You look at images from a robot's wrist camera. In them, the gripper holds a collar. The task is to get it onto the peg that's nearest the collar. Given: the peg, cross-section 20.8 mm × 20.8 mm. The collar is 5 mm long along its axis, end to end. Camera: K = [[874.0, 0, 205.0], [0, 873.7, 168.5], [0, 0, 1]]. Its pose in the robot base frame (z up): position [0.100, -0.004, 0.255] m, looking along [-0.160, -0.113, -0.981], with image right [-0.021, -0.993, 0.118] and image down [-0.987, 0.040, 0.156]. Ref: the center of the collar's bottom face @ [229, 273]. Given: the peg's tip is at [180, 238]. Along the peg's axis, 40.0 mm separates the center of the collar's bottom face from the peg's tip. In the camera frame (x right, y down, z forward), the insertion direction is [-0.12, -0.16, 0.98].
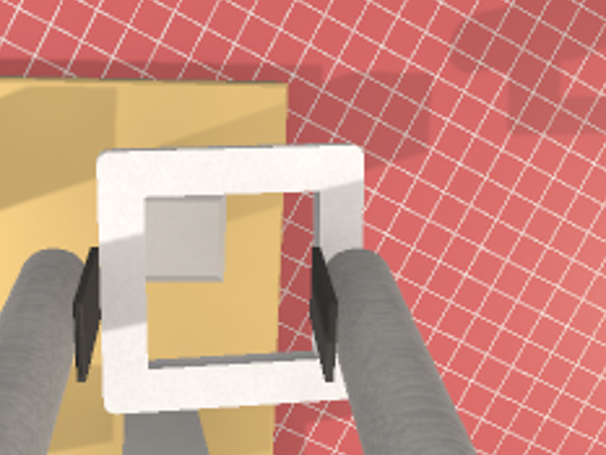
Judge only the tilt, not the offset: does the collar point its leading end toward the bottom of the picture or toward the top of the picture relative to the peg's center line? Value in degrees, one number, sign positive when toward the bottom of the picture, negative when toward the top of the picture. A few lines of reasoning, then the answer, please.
Leading end at [229, 273]
10 mm back along its center line: [239, 289]
If it were straight, that would be at [238, 290]
The difference has a component of 0.8 px toward the top of the picture
At about 5.86 px/mm, that's 0.8 / 5.86 = 0.1 mm
Its rear end leans asin(0.1 / 10) = 1° that way, so its leading end points toward the bottom of the picture
Answer: 1
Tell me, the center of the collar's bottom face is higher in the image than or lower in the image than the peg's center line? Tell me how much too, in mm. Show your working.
Leading end at [229, 273], peg at [180, 238]
Gap along the axis ≈ 40.0 mm
Pushed straight on, it lands at [203, 224]
Its miss has a component of 14.2 px toward the top of the picture
Scale that way ≈ 4.42 px/mm
Offset = 14.2 / 4.42 = 3.2 mm
Answer: higher, 3.2 mm
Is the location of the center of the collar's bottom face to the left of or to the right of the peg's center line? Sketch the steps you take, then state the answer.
Leading end at [229, 273], peg at [180, 238]
Gap along the axis ≈ 40.0 mm
Pushed straight on, it lands at [203, 224]
Its miss has a component of 23.3 px right
Scale that way ≈ 4.51 px/mm
Offset = 23.3 / 4.51 = 5.2 mm
Answer: right
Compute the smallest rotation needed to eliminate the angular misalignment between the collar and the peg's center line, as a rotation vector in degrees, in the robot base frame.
[-1, -1, 0]
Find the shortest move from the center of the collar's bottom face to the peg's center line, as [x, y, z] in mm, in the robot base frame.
[-3.1, 5.2, 0.0]
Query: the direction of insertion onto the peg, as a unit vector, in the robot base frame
[0.00, 0.00, -1.00]
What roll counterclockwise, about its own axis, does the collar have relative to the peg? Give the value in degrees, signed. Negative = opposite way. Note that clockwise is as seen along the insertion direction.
2
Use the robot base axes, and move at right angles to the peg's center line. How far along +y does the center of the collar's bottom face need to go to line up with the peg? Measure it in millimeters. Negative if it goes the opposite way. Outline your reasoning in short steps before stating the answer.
Move right ≈ -5.2 mm, along [-0.02, -1.00, 0.00]
Move toward the bottom of the picture ≈ 3.2 mm, along [-1.00, 0.02, 0.00]
y: -5.2 × -1.0 + 3.2 × 0.02 = 5.3 mm
Answer: 5.3
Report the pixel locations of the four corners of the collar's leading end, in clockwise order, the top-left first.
[95, 149], [356, 142], [353, 388], [103, 404]
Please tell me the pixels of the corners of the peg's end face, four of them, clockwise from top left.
[142, 201], [218, 201], [216, 275], [141, 275]
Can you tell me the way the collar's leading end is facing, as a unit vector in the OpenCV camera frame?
[-0.13, -0.14, 0.98]
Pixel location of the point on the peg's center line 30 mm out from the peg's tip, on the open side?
[194, 276]
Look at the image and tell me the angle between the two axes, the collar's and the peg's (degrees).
1°
